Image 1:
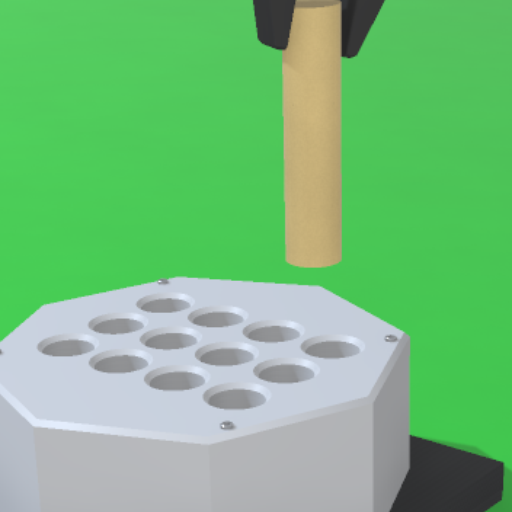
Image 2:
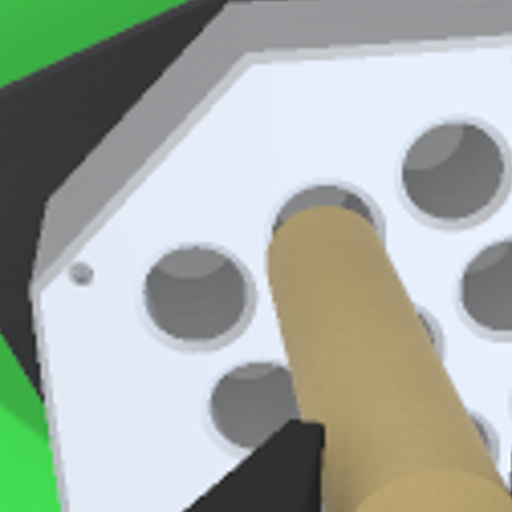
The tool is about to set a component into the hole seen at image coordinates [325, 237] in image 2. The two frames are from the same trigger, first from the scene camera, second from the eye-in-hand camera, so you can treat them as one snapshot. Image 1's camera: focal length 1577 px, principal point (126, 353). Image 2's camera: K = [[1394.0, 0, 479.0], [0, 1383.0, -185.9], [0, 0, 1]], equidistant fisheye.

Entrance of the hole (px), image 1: (286, 370)
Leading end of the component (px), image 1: (313, 258)
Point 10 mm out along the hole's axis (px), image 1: (285, 342)
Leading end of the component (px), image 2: (325, 262)
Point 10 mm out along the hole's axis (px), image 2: (332, 255)
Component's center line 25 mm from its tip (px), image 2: (348, 325)
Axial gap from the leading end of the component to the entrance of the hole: 42.3 mm
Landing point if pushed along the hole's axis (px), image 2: (295, 181)
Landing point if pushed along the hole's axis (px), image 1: (315, 378)

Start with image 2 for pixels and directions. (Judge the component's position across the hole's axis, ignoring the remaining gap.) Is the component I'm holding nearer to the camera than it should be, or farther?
It's nearer than it should be.

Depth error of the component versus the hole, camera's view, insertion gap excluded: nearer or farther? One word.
nearer

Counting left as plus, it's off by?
1.5 mm

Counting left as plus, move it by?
-1.5 mm

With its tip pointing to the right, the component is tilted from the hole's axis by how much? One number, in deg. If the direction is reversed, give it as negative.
0
